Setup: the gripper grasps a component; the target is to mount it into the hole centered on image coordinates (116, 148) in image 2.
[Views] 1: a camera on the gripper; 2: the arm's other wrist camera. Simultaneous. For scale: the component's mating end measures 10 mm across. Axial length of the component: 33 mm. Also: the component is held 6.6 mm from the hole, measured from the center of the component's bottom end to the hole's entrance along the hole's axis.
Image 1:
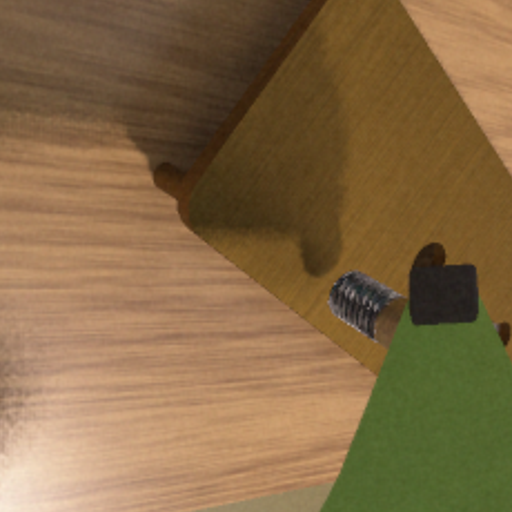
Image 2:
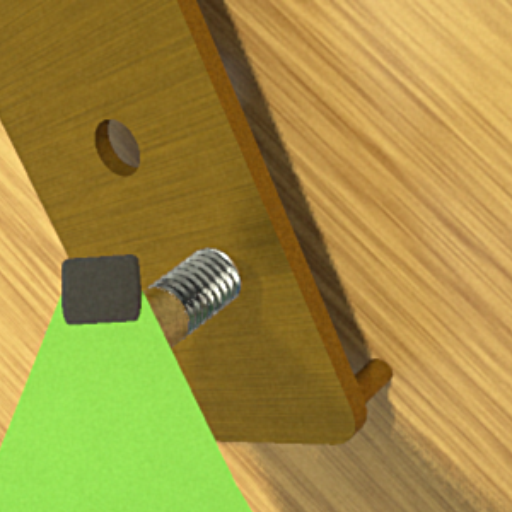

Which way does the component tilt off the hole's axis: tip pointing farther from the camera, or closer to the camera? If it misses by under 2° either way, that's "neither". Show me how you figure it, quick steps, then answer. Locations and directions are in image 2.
Tip at [217, 273]
10 mm back along its center line: [178, 303]
If it were straight, that would be at [178, 303]
The difference has a component of 0.0 px closer to the camera
At about 4.02 px/mm, that's 0.0 / 4.02 = 0.0 mm
Its back end leans asin(0.0 / 10) = 0° that way
Answer: neither
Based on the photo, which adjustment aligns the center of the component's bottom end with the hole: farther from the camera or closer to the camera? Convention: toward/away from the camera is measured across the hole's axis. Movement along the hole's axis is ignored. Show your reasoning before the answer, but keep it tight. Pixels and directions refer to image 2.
Image 2: tip at [217, 273], hole at [116, 148]
Image 1: tip at [347, 293], hole at [428, 265]
Let g be the gap along the axis, d the offset away from image 2's camera, and s the offset downward in image 2
s ≈ 27.0 mm
In image 2 it looks -4.0 mm out along the axis: 0.77 g + 0.64 d - 0.06 s = -4.0
In image 1 it looks 11.9 mm across the axis (down is positive): -1.0 d + 0.02 s = 11.9
Solving: g = 6.4 mm, d = -11.4 mm
Answer: farther
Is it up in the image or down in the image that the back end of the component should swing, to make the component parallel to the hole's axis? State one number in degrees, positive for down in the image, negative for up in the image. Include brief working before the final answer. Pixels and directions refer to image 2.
Tip at [217, 273]
10 mm back along its center line: [178, 303]
If it were straight, that would be at [178, 303]
The difference has a component of 0.0 px up in the image
At about 6.28 px/mm, that's 0.0 / 6.28 = 0.0 mm
Its back end leans asin(0.0 / 10) = 0° that way
Answer: 0
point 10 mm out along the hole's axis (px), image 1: [461, 282]
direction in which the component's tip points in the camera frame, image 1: [-0.64, -0.47, 0.61]
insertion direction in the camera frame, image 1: [-0.64, -0.47, 0.61]
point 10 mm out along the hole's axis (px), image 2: [77, 172]
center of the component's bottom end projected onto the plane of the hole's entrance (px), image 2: [242, 254]
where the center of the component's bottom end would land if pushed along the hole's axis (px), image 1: [325, 279]
